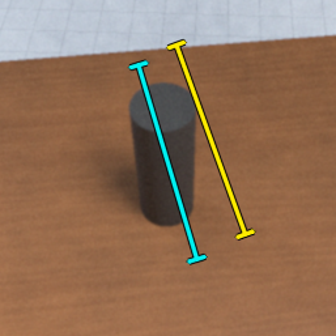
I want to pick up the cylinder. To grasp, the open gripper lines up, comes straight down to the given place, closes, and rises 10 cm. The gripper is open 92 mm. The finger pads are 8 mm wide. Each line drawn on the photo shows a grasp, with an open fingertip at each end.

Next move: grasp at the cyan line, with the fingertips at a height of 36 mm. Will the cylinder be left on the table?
No.
